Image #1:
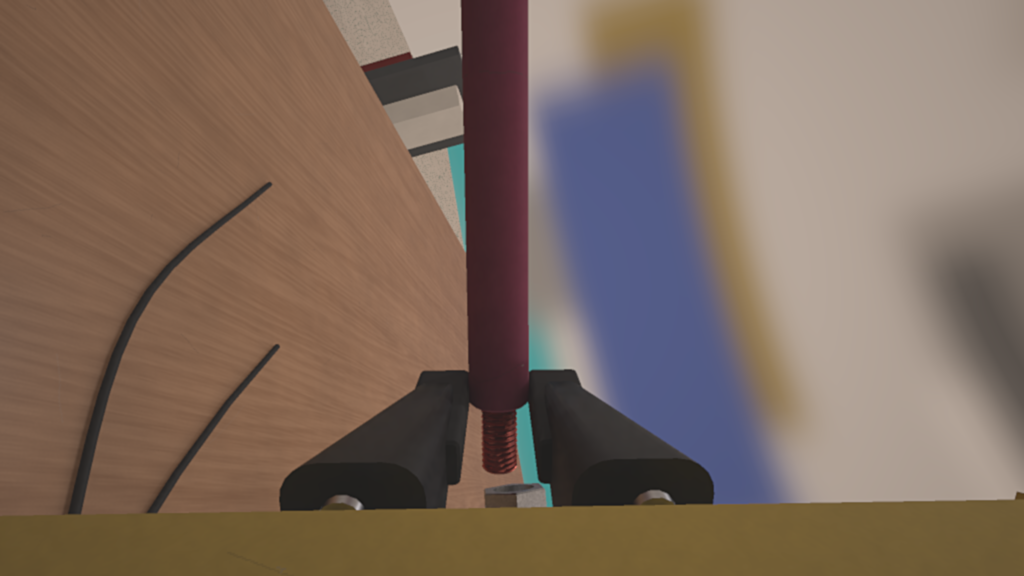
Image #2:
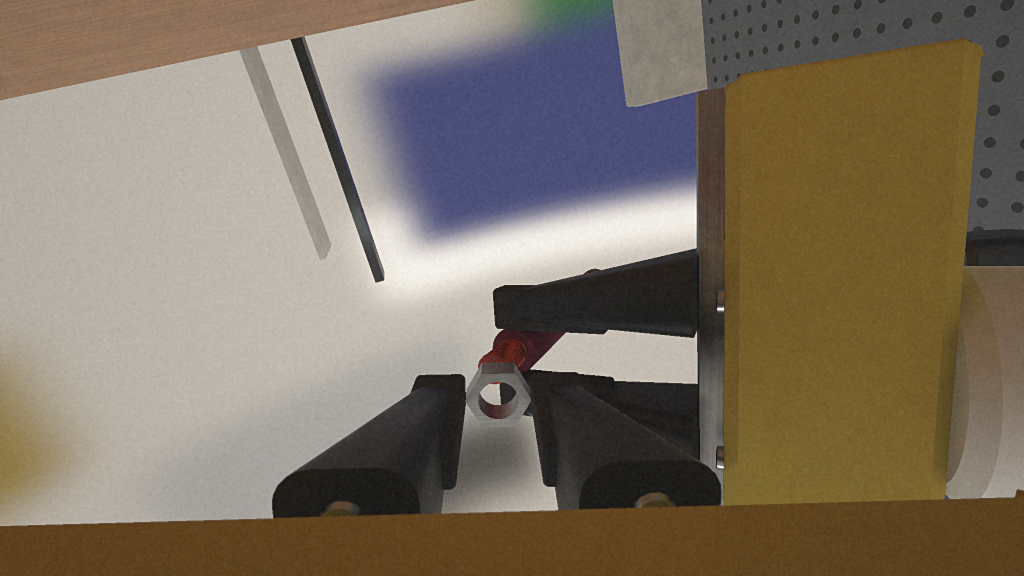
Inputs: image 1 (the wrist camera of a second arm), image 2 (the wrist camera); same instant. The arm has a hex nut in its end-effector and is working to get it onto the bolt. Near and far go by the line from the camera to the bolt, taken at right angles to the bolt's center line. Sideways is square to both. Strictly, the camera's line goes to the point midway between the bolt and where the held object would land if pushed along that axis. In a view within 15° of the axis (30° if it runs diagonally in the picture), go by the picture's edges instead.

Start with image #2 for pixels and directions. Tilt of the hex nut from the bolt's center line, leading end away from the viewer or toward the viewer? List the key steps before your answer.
Leading end at (498, 387)
10 mm back along its center line: (498, 407)
If it were straight, that would be at (480, 404)
The difference has a component of 9.7 px toward the viewer
At about 3.92 px/mm, that's 9.7 / 3.92 = 2.5 mm
Its rear end leans asin(2.5 / 10) = 14° that way, so its leading end points away from the viewer
Answer: away
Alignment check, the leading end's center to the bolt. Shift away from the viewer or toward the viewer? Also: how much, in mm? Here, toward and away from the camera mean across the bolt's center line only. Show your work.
Image #2: leading end at (498, 387), bolt at (491, 369)
Image #1: leading end at (513, 488), bolt at (499, 466)
Let g be the gap along the axis, d the offset away from image #2's camera, and s the offset downward in image #2
s ≈ 4.2 mm
In image #2 it looks 1.4 mm out along the axis: 0.51 g + 0.86 d - 0.03 s = 1.4
In image #1 it looks 4.6 mm out along the axis: 0.88 g - 0.36 d + 0.32 s = 4.6
Solving: g = 3.6 mm, d = -0.3 mm
Answer: away, 0.3 mm
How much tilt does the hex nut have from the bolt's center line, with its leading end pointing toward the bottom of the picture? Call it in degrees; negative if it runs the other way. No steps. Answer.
-18
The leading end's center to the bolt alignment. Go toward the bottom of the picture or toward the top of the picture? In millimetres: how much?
up, 4.2 mm
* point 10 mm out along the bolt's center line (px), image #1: (500, 507)
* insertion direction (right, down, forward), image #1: [-0.01, -0.99, -0.15]
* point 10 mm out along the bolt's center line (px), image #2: (474, 384)
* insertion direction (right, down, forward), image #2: [0.36, -0.18, 0.92]
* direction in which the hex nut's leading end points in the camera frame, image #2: [-0.03, -0.23, 0.97]
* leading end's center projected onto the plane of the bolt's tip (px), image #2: (503, 382)
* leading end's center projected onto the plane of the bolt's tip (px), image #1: (513, 472)
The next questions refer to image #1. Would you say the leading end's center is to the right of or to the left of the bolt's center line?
right
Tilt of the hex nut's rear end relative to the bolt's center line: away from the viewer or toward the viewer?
toward
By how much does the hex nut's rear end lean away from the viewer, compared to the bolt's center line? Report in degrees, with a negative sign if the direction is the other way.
-23
